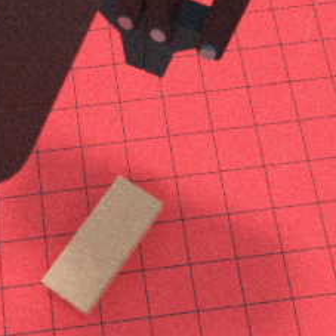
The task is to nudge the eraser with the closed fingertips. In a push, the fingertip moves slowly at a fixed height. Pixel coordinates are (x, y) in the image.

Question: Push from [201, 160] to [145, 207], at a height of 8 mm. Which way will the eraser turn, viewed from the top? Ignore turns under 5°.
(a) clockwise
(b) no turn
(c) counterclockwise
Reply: b
